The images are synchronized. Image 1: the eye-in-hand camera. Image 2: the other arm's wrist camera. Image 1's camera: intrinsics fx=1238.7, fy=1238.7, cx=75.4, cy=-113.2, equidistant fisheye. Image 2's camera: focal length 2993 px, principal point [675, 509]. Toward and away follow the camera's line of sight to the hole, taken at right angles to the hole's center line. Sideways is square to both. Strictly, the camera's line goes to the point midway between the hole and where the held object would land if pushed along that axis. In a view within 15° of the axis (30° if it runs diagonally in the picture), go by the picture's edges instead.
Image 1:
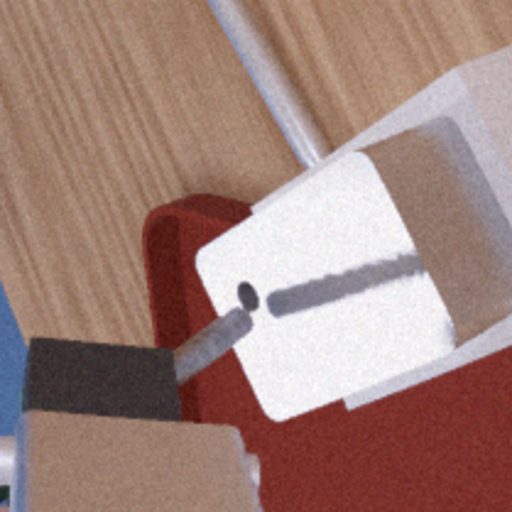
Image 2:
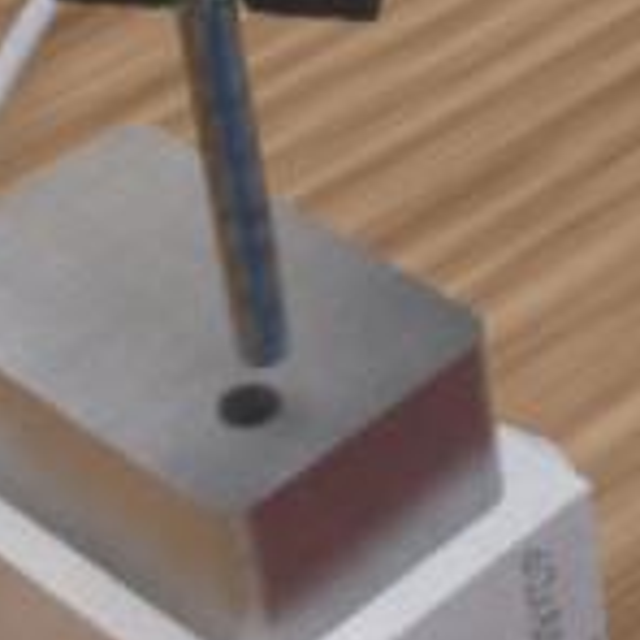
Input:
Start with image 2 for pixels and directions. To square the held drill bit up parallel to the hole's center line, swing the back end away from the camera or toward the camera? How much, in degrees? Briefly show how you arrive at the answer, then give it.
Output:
If it were straight, the held drill bit would be seen about 50° from end-on
It's seen about 65° from end-on
Its back end leans 65 - 50 = 15° away from the camera, so its leading end points toward the camera
Answer: toward, 15°
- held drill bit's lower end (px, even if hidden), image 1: [242, 319]
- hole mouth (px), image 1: [248, 296]
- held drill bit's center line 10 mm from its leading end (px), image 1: [200, 350]
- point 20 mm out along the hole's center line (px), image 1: [131, 346]
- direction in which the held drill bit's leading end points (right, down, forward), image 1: [0.64, -0.15, 0.75]
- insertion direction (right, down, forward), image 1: [0.82, -0.13, 0.56]
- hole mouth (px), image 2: [249, 405]
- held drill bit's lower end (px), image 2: [266, 357]
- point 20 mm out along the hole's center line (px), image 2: [205, 187]
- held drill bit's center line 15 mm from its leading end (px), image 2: [233, 165]
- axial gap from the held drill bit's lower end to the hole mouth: 2.7 mm
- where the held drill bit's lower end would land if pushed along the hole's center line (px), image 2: [271, 385]
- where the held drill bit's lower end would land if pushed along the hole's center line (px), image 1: [257, 312]
